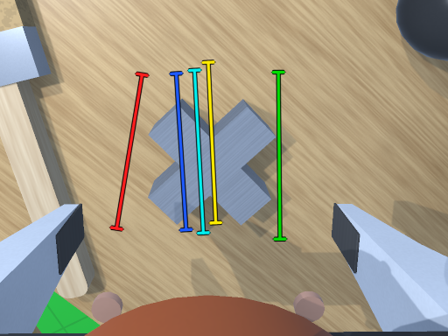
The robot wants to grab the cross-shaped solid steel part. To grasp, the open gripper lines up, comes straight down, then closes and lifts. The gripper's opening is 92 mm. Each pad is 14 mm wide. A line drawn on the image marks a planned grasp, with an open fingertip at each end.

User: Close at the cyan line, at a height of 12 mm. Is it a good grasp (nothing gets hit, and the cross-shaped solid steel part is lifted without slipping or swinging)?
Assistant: Yes.
